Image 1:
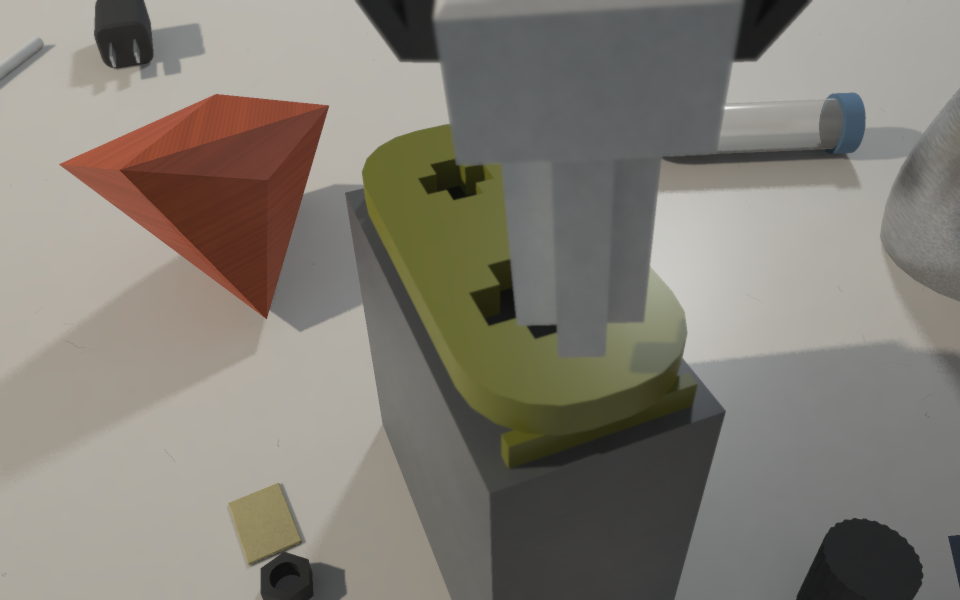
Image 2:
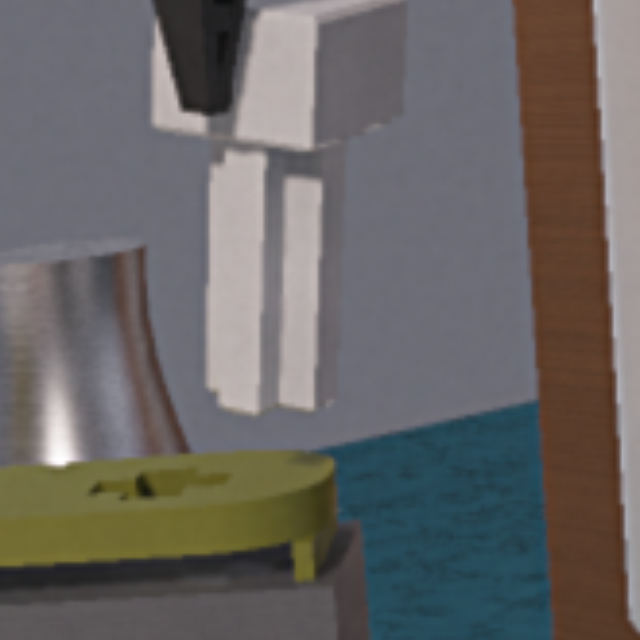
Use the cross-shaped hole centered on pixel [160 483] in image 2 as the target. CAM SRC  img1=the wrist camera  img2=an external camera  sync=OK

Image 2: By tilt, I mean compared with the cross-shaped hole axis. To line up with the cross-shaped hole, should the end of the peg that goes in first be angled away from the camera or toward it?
toward
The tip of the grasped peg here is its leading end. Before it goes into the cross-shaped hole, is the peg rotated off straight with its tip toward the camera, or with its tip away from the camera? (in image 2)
It's rotated with its tip away from the camera.
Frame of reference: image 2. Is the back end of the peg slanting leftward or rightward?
It slants rightward.
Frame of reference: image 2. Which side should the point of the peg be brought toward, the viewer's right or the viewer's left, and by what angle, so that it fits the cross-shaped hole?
The viewer's right, 6°
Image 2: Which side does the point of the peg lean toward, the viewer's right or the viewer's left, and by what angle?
The viewer's left, 6°
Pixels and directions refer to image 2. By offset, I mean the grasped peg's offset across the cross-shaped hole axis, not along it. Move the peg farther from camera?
Yes
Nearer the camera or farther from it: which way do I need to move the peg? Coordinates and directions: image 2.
Farther from it.
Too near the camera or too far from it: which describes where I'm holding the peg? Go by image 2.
Too near the camera.
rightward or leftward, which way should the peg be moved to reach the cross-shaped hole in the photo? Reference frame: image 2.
leftward
